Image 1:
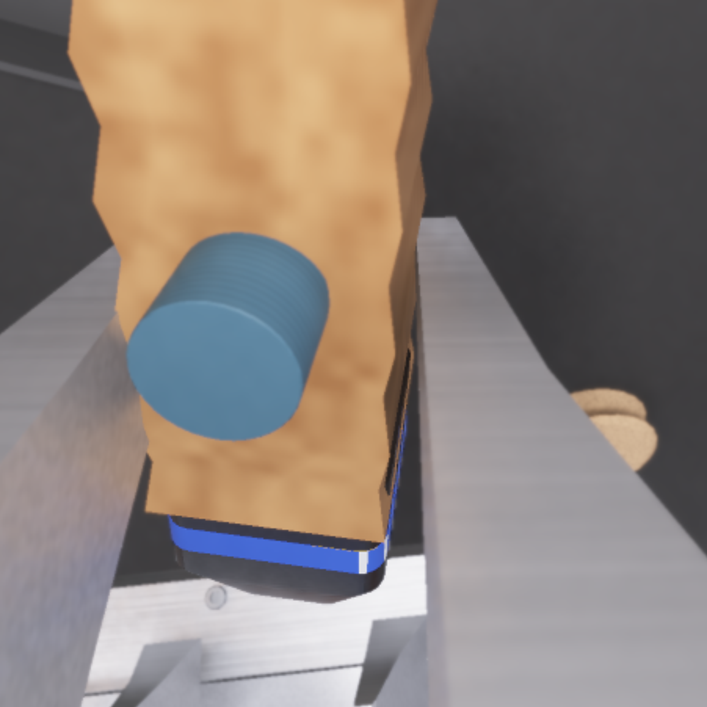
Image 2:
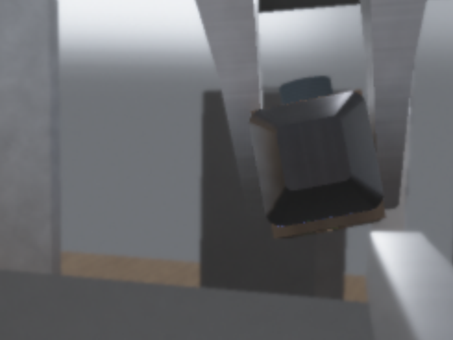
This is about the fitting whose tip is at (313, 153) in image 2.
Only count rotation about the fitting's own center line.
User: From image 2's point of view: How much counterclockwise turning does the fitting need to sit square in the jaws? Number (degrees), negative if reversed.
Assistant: -7
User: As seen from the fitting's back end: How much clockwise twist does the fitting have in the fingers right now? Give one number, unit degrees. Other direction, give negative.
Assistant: 7
